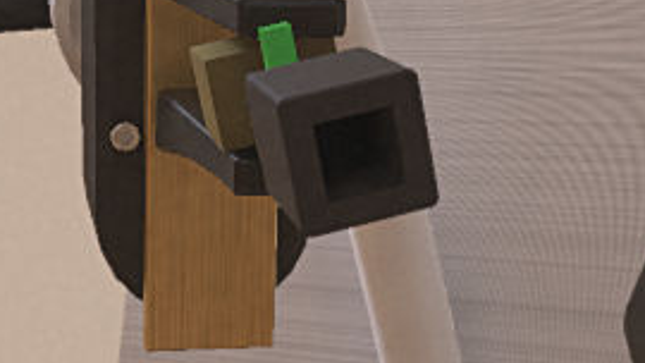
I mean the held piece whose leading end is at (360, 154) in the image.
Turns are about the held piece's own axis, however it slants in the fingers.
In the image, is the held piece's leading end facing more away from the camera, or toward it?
Toward
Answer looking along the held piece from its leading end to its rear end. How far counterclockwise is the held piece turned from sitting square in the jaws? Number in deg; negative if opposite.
13
